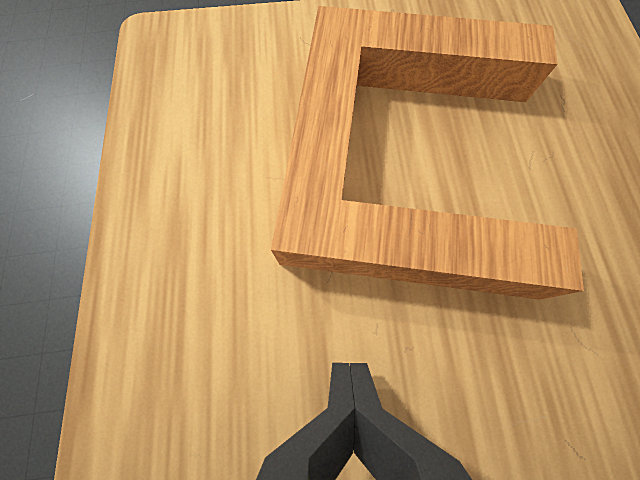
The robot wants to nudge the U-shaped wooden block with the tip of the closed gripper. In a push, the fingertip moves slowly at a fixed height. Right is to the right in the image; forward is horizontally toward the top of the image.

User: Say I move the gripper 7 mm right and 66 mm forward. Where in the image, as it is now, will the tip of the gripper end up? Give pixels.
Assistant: [359, 232]

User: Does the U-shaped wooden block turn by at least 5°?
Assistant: No.

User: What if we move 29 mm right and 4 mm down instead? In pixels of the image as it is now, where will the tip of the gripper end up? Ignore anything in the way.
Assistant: [417, 381]

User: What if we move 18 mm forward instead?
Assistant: [348, 337]

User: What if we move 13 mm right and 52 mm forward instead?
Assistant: [373, 261]

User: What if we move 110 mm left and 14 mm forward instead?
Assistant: [93, 347]
